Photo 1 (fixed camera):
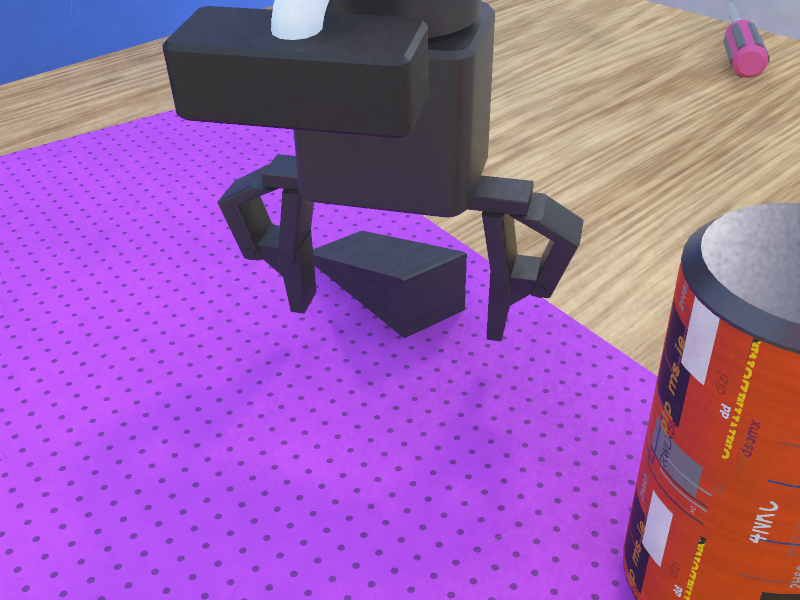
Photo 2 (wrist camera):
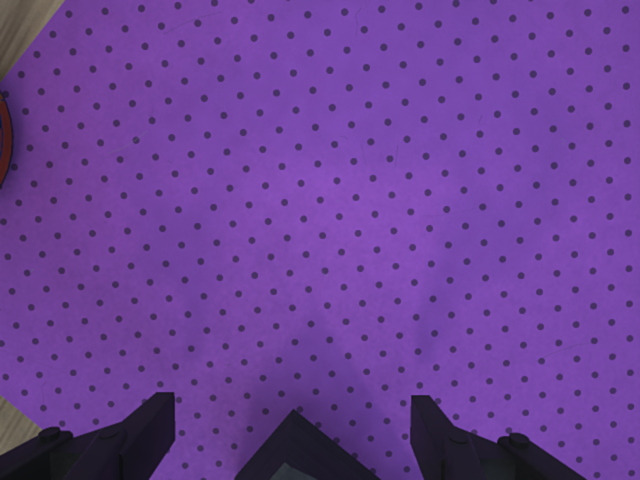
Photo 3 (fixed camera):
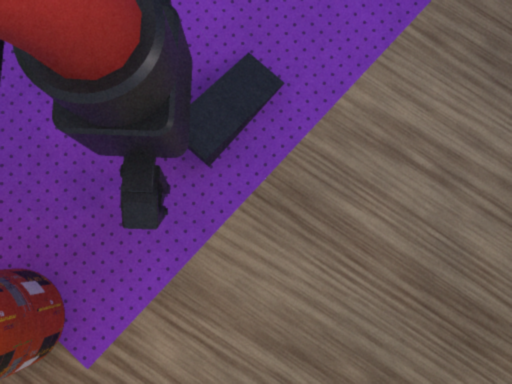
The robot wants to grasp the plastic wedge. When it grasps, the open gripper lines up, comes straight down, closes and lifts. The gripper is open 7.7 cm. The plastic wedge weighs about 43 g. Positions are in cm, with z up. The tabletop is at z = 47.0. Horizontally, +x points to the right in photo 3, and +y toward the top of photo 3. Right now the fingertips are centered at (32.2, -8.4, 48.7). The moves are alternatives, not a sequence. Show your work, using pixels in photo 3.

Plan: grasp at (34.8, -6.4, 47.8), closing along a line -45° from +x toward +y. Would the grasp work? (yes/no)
Open fingertips: (162, 65) and (239, 141)
Their height above the table: 0.8 cm
Way in: clear.
The fingers overlap it by 1.7 cm from their tips.
Width at the pads: 3.3 cm
Once gripped, the pads press on it head-on.
Weight: about 43 g
Center of mass: (217, 117), 0.1 cm horizontally from the middle of where it's gripped
The pads can hold that.
Answer: yes

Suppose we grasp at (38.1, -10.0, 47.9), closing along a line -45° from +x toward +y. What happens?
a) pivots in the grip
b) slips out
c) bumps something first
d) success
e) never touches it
Open fingertips: (208, 115) and (287, 192)
Their height above the table: 0.9 cm
Way in: a finger hits the plastic wedge at (197, 117).
Answer: c

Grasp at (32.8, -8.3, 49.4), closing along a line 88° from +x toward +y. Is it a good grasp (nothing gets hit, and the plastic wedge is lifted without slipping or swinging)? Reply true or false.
Open fingertips: (165, 181) and (171, 69)
Their height above the table: 2.4 cm
Way in: clear.
The fingers overlap it by 0.7 cm from their tips.
They meet a corner or a slope.
That's too steep for friction to hold.
Answer: false

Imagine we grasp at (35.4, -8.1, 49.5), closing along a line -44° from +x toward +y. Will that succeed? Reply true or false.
Open fingertips: (166, 82) and (249, 160)
Their height above the table: 2.5 cm
Way in: clear.
The fingers overlap it by 0.2 cm from their tips.
Width at the pads: 3.3 cm
Once gripped, the pads press on it head-on.
Weight: about 43 g
Center of mass: (217, 117), 1.4 cm horizontally from the middle of where it's gripped
The pads can hold that.
Answer: true
